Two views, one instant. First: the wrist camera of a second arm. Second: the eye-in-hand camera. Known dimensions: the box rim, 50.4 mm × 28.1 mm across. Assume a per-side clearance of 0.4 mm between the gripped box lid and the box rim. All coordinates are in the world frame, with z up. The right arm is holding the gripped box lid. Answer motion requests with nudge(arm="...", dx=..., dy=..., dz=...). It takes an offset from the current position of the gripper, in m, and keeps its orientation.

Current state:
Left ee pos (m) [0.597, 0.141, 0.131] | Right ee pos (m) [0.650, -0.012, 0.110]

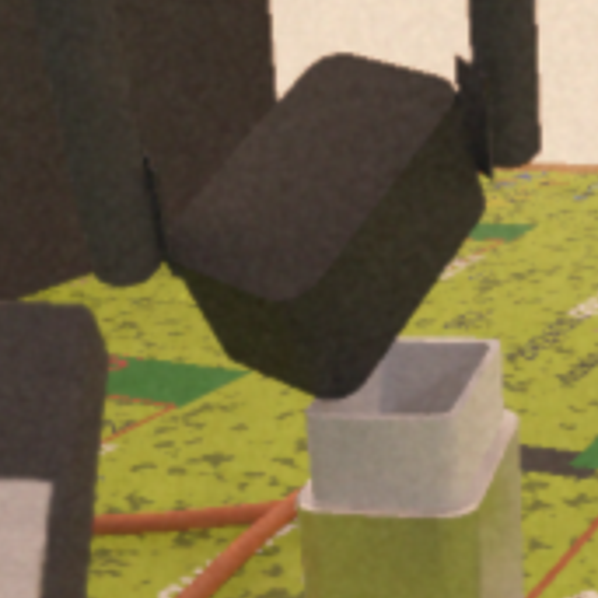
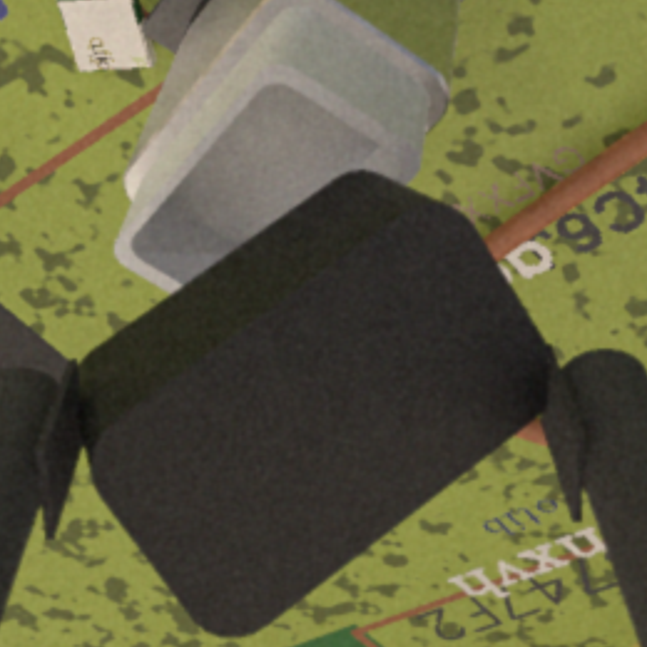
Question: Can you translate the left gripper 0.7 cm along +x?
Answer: nudge(arm="left", dx=0.007, dy=0.000, dz=0.000)
